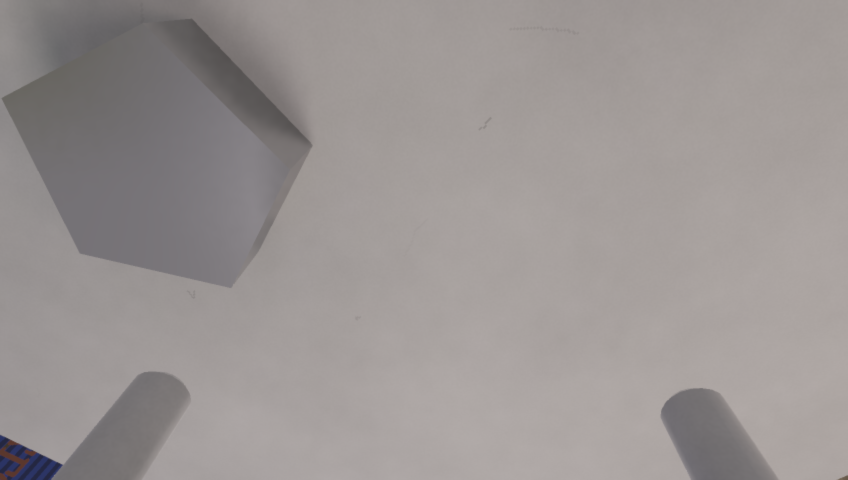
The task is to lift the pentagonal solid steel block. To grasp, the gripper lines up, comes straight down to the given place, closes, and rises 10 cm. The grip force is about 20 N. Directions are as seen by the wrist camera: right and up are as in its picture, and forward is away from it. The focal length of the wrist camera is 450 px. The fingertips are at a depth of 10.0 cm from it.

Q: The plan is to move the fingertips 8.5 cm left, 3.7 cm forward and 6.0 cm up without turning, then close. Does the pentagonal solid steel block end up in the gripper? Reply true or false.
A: true

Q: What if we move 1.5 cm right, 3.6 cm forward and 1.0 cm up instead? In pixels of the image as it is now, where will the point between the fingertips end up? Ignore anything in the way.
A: (468, 321)

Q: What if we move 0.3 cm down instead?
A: (421, 408)

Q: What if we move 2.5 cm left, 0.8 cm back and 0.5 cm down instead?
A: (297, 435)

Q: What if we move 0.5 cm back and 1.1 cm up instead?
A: (419, 353)

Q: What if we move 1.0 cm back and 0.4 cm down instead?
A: (418, 432)

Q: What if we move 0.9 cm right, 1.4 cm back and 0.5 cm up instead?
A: (463, 396)

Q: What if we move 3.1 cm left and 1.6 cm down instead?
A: (281, 467)

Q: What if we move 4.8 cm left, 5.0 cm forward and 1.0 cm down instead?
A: (276, 373)
